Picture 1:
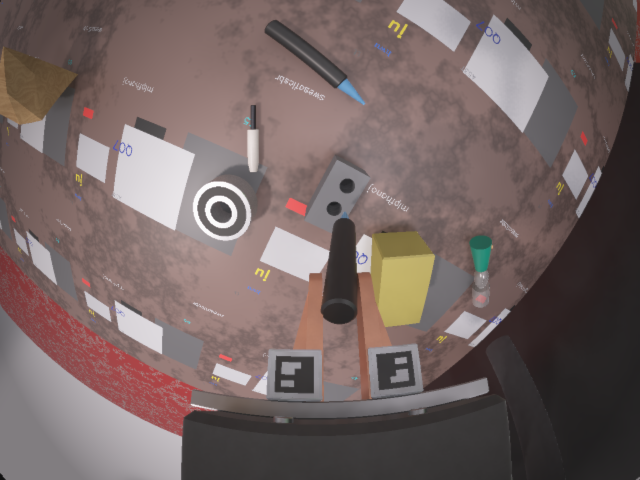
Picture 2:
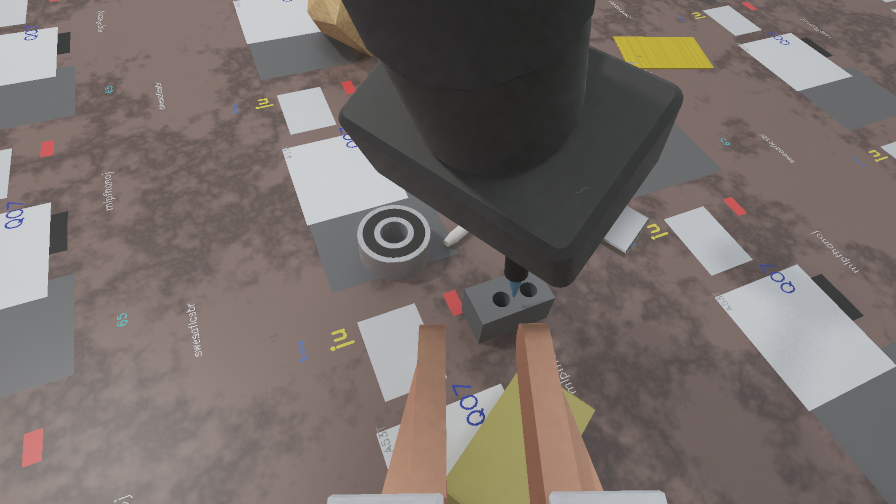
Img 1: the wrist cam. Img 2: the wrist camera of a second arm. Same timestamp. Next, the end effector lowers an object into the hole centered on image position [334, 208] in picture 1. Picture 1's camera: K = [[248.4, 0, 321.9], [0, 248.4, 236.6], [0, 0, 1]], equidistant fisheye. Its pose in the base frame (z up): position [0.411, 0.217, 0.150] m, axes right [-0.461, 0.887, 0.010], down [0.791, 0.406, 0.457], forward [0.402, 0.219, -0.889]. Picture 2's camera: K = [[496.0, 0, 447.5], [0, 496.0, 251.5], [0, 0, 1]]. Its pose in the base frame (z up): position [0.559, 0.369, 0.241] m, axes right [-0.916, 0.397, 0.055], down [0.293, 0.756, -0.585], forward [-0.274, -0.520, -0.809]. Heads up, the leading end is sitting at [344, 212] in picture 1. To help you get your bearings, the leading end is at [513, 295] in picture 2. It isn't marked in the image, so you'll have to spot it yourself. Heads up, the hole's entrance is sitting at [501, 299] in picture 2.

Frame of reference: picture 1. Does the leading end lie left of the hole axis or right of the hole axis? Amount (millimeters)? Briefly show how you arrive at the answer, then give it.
Leading end at [344, 212], hole at [334, 208]
Gap along the axis ≈ 9.7 mm
Pushed straight in, it lands at [343, 207]
Its miss has a component of 9.4 px right
Scale that way ≈ 1.48 px/mm
Offset = 9.4 / 1.48 = 6.4 mm
Answer: Right, 6.4 mm
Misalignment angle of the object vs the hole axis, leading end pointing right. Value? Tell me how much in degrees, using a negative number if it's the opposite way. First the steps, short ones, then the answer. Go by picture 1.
Leading end at [344, 212]
50 mm back along its center line: [342, 255]
If it were straight, that would be at [354, 253]
The difference has a component of 12.3 px left
At about 2.18 px/mm, that's 12.3 / 2.18 = 5.6 mm
Its back end leans asin(5.6 / 50) = 6° that way, so its leading end points right
Answer: 6
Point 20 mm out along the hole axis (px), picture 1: [336, 220]
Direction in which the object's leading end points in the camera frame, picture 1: [0.10, -0.47, 0.87]
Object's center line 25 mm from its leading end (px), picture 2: [516, 269]
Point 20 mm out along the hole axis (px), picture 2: [506, 280]
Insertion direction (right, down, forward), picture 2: [-0.05, 0.59, 0.81]
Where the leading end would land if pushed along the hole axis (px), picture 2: [511, 304]
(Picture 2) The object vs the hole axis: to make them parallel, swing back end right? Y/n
Yes
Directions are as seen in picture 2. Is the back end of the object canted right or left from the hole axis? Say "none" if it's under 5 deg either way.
Left
